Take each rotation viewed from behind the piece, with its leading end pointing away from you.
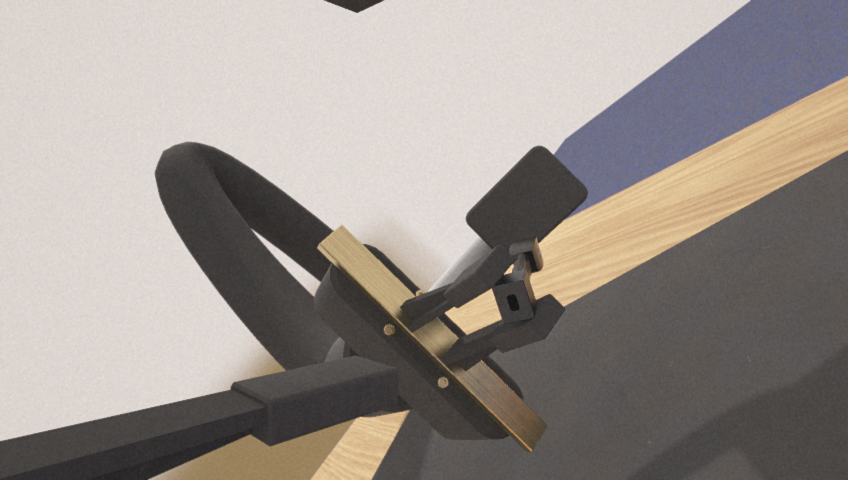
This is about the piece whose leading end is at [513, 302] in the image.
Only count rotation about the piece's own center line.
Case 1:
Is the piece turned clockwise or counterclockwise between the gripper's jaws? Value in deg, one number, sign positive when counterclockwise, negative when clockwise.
28
